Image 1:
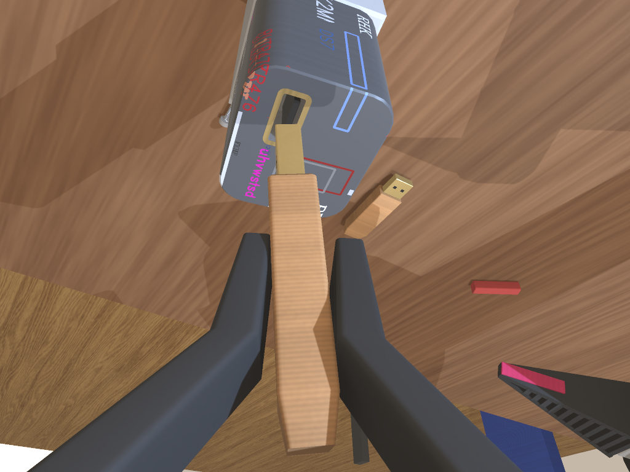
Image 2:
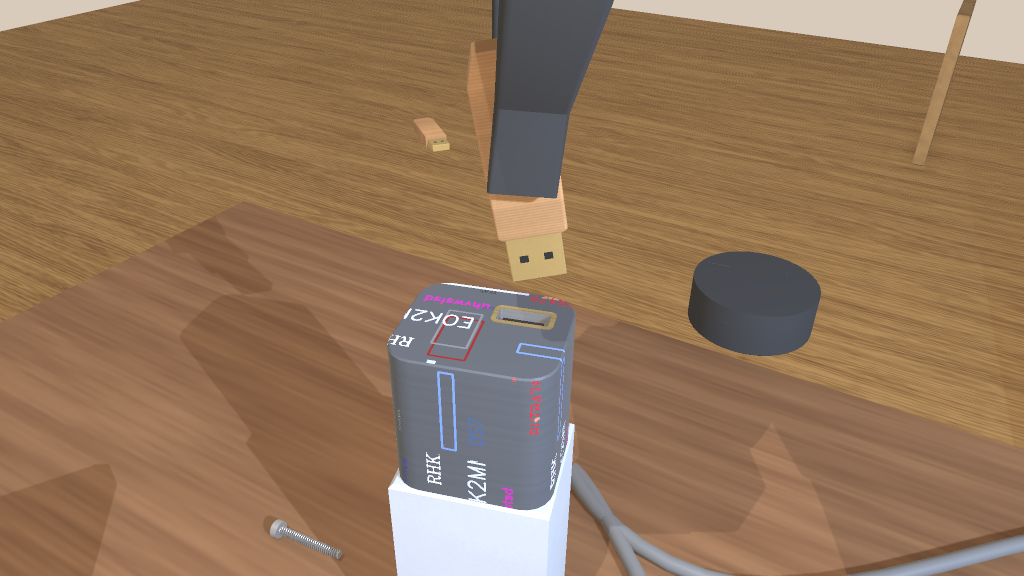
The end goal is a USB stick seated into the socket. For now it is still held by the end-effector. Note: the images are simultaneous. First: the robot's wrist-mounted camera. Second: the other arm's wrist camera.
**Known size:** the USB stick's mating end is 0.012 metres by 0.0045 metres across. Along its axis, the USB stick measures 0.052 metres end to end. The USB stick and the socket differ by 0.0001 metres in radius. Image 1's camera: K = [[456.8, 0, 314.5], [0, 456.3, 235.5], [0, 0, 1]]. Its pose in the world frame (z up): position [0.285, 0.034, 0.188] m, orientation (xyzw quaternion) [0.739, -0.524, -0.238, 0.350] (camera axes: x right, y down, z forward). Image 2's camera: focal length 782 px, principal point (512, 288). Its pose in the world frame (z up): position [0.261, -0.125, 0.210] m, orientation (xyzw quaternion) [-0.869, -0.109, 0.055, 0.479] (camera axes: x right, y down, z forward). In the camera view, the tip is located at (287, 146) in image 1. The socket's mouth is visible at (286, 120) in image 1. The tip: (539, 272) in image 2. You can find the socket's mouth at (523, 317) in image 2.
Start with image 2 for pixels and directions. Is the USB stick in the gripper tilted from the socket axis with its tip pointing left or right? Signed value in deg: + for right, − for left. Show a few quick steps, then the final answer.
Tip at (539, 272)
10 mm back along its center line: (532, 235)
If it were straight, that would be at (540, 232)
The difference has a component of 7.5 px left
At about 4.68 px/mm, that's 7.5 / 4.68 = 1.6 mm
Its rear end leans asin(1.6 / 10) = 9° that way, so its tip points right
Final answer: 9
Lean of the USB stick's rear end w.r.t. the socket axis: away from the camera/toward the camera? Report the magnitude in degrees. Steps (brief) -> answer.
If it were straight, the USB stick would be seen about 59° from end-on
It's seen about 54° from end-on
Its rear end leans 59 - 54 = 5° toward the camera, so its tip points away from the camera
Final answer: 5° toward
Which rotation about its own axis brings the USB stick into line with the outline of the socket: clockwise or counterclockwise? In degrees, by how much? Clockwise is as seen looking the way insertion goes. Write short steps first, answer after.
Across its tip, its midline runs from (512, 276) to (566, 268)
Matched to the socket, that would run from (513, 271) to (565, 272)
So it's rolled about 16° counterclockwise
Final answer: 16° clockwise
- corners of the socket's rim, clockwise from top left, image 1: (283, 92), (306, 99), (288, 145), (267, 139)
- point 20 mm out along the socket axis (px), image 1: (283, 187)
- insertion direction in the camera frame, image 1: [-0.02, -0.77, 0.64]
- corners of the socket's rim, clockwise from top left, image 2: (500, 307), (552, 315), (547, 326), (495, 319)
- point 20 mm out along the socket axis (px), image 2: (525, 240)
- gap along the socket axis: 12.2 mm
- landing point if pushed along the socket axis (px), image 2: (537, 318)
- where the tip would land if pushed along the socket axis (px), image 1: (288, 107)
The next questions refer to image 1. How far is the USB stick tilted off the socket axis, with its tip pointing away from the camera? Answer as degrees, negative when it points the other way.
-9
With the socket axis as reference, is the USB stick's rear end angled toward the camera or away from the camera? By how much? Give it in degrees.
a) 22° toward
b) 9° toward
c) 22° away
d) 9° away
d
